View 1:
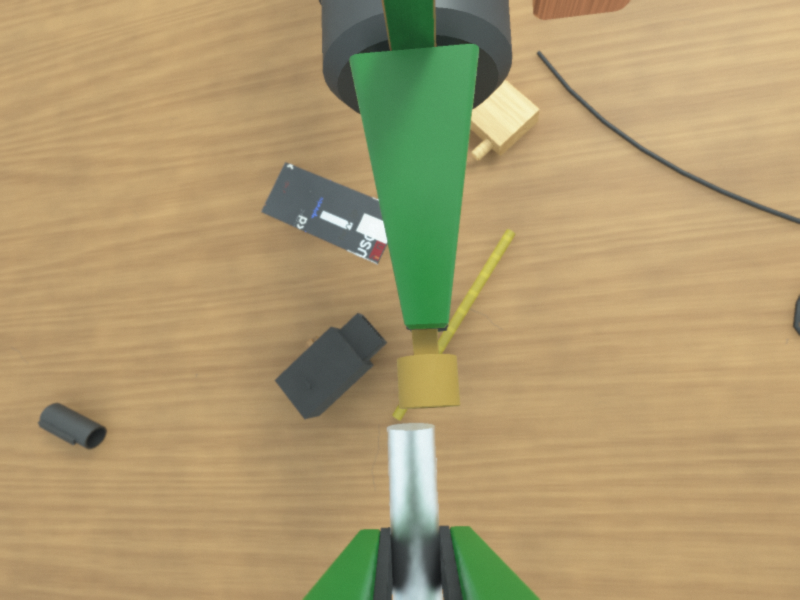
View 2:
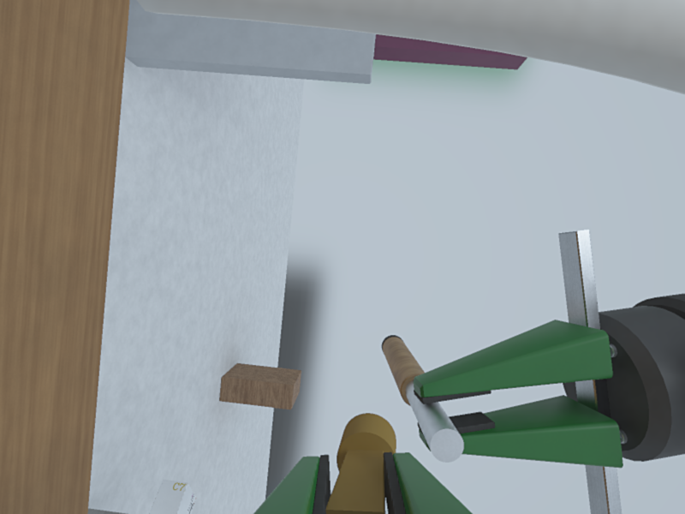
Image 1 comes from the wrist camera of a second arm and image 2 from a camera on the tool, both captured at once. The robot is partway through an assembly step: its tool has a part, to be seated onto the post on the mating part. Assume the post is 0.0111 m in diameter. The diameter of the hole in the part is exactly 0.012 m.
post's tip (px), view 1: [410, 426]
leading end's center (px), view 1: [429, 407]
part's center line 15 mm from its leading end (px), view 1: [426, 355]
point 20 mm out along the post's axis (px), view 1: [407, 340]
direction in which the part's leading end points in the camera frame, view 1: [0.05, 0.97, -0.24]
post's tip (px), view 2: [446, 445]
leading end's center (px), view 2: [369, 439]
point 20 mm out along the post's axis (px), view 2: [464, 478]
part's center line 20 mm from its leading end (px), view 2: [364, 472]
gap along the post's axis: 1 mm
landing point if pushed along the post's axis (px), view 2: [369, 437]
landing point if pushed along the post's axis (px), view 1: [429, 412]
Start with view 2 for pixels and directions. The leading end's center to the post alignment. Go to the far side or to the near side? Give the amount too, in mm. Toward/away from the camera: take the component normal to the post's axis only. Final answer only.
far side, 11 mm
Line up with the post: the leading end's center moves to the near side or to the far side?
far side
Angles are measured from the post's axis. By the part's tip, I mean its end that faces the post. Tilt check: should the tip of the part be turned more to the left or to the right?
left
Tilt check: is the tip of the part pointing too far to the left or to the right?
right
